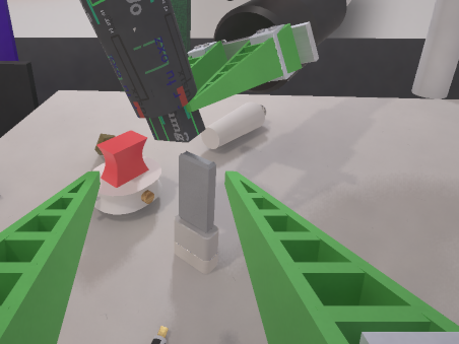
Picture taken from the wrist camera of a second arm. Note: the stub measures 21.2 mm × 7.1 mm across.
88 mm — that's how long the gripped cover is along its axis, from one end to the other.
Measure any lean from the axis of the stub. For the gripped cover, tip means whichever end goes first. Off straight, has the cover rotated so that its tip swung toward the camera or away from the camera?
Toward the camera
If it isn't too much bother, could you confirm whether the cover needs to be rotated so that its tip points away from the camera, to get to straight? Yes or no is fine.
Yes
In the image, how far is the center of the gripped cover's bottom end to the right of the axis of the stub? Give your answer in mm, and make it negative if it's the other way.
-10
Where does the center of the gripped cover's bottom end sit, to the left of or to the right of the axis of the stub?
Left
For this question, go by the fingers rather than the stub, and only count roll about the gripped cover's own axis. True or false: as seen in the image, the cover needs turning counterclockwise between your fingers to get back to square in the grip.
True
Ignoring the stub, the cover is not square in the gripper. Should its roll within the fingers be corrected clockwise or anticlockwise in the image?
Anticlockwise
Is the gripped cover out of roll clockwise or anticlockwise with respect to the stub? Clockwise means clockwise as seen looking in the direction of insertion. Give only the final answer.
Clockwise
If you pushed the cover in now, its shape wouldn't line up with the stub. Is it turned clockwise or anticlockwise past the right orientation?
It's turned clockwise past it.
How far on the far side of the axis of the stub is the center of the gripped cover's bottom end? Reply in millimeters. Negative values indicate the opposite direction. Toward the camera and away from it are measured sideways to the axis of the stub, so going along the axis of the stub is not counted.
+14
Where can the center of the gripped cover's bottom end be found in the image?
(179, 134)
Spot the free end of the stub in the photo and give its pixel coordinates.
(197, 157)
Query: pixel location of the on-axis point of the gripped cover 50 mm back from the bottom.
(147, 53)
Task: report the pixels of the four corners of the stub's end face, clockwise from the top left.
(179, 153), (186, 149), (215, 161), (208, 166)
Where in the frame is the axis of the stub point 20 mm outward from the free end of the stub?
(197, 124)
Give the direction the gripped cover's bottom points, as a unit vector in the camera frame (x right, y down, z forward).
[0.36, 0.89, 0.27]
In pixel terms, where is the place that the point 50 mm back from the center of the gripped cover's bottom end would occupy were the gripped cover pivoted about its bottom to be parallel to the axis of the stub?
(179, 48)
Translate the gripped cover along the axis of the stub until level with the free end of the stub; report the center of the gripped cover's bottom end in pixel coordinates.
(179, 145)
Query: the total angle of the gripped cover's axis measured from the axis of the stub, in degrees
21°
